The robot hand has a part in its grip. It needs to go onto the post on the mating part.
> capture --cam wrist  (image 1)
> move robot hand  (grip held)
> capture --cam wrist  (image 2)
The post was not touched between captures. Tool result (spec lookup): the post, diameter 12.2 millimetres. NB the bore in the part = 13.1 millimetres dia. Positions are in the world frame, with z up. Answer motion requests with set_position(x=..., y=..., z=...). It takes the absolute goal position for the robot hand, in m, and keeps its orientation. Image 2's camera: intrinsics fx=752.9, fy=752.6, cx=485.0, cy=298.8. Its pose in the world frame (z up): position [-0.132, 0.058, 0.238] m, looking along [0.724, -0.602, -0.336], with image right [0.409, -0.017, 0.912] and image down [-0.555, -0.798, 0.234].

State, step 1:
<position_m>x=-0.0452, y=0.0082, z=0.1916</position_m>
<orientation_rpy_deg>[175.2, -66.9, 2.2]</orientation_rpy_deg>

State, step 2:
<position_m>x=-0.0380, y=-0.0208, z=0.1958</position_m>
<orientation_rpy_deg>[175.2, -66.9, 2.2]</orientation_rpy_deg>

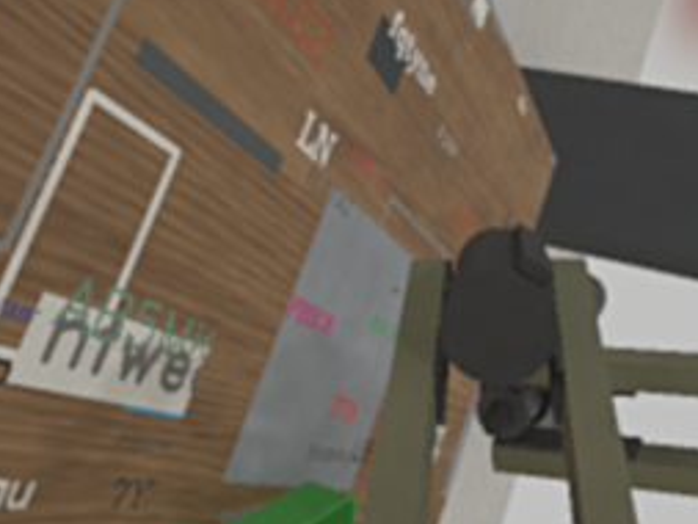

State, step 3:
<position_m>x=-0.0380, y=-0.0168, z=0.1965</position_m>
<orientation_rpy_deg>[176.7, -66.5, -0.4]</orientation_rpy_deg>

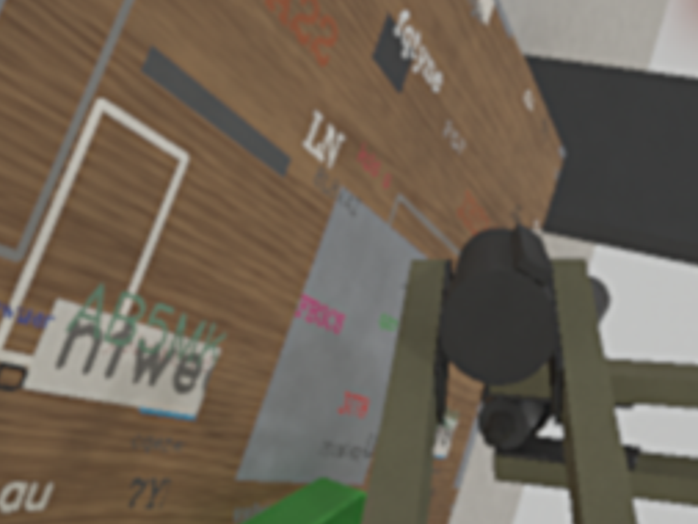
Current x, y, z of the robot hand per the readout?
x=-0.0380, y=-0.0168, z=0.1965
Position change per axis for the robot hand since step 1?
x=0.0072, y=-0.0250, z=0.0049
